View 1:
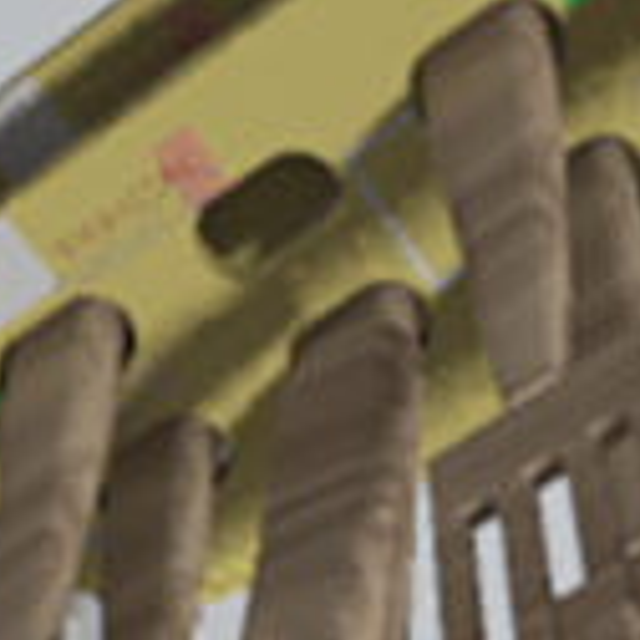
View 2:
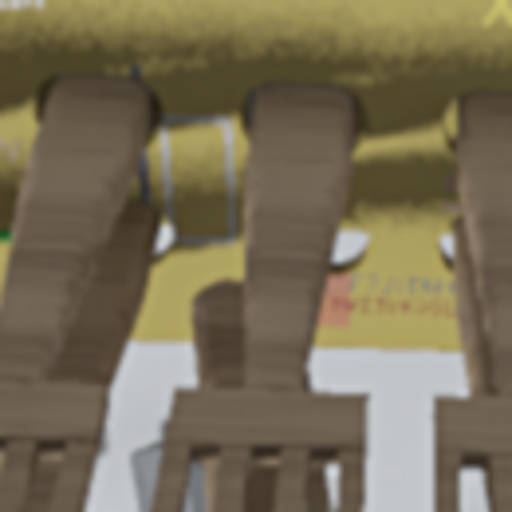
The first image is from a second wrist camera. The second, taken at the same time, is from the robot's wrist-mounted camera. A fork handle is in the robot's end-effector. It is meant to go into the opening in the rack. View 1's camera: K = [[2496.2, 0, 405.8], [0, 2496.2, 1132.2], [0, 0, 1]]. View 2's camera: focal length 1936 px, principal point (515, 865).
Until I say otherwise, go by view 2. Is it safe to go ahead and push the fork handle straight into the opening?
No. Tilt the fork handle's tail end 7.2° left, pivoting on its leading end. Turn it 4.5° counterclockwise, as seen from its tail end. Move the fork handle 6.7 mm right and 4.4 mm farther from the camera. Then slide it straight in.

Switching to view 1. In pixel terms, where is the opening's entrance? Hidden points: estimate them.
(268, 217)

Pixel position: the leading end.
(357, 345)

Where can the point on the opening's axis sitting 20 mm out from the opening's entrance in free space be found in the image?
(266, 308)

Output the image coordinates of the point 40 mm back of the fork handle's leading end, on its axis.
(314, 613)

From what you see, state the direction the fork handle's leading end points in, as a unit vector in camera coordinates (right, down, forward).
[0.07, -0.73, 0.68]

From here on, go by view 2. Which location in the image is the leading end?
(243, 293)

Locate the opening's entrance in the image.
(306, 241)

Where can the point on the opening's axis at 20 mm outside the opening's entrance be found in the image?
(298, 316)

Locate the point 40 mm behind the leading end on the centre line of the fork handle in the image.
(266, 479)

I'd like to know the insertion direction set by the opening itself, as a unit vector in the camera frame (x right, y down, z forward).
[-0.03, -0.68, 0.73]

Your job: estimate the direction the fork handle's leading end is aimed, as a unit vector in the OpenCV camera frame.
[-0.16, -0.67, 0.72]

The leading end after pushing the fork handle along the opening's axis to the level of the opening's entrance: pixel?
(257, 198)

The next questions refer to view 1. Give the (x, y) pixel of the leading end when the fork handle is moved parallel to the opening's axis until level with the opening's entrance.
(352, 226)
